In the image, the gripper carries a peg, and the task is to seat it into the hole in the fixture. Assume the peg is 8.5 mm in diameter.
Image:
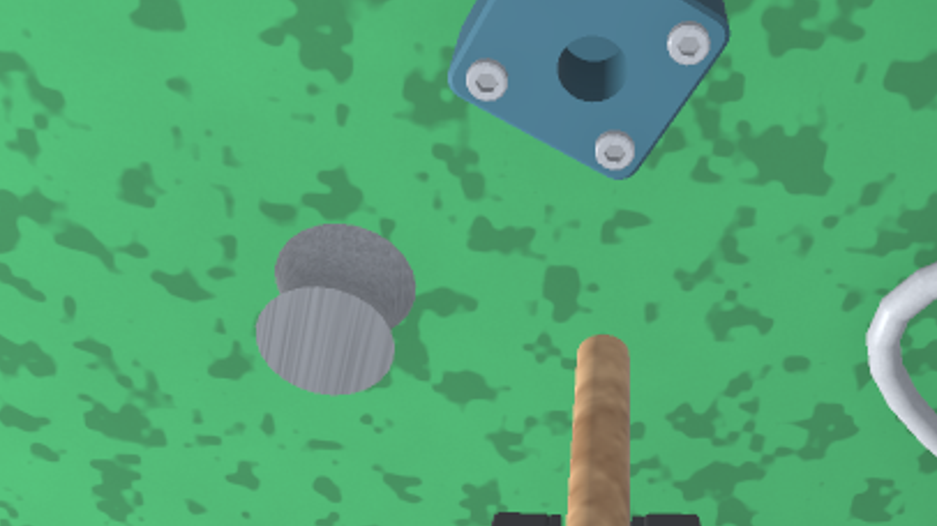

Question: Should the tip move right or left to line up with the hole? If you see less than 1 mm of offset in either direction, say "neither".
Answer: left

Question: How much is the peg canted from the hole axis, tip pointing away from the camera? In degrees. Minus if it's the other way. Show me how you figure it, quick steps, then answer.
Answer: Tip at x=603, y=352
30 mm back along its center line: x=599, y=479
If it were straight, that would be at x=601, y=483
The difference has a component of 4.6 px toward the camera
At about 5.06 px/mm, that's 4.6 / 5.06 = 0.9 mm
Its back end leans asin(0.9 / 30) = 2° that way, so its tip points away from the camera
So: 2

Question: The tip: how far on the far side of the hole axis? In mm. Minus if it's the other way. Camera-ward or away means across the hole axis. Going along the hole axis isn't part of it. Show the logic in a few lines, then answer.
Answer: Tip at x=603, y=352, hole at x=592, y=69
Gap along the axis ≈ 14.7 mm
Pushed straight in, it lands at x=604, y=299
Its miss has a component of 228.5 px away from the camera
Scale that way ≈ 5.36 px/mm
Offset = 228.5 / 5.36 = 42.6 mm
So: 42.6
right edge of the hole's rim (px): x=628, y=70
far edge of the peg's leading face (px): x=603, y=368
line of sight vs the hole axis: 24°
